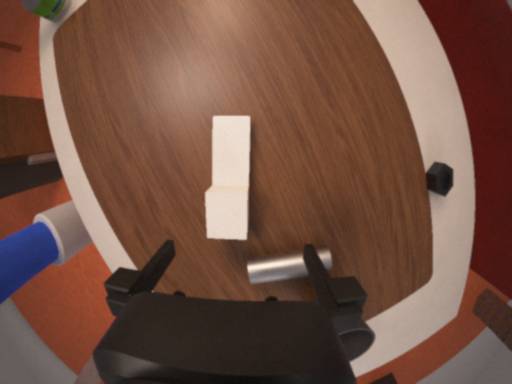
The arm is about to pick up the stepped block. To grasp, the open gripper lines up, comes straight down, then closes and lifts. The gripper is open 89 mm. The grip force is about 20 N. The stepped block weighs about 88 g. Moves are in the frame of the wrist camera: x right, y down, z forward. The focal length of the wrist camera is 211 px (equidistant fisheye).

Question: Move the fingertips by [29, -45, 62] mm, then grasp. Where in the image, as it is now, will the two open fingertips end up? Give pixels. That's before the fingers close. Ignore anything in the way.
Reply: [226, 185] and [318, 187]

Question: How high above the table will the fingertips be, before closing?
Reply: 12 mm

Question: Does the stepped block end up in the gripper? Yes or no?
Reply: No
